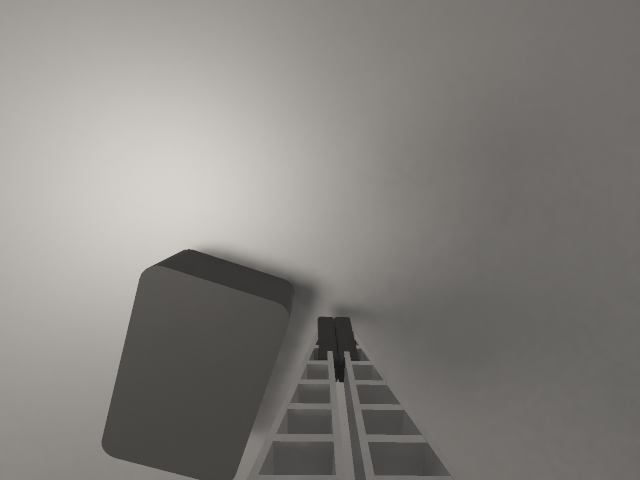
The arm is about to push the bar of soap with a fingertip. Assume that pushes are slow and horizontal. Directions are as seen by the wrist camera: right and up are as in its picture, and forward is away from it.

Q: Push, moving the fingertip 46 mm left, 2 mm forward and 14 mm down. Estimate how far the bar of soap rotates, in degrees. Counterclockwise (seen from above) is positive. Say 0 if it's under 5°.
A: 16

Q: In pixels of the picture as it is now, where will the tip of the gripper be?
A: [231, 354]
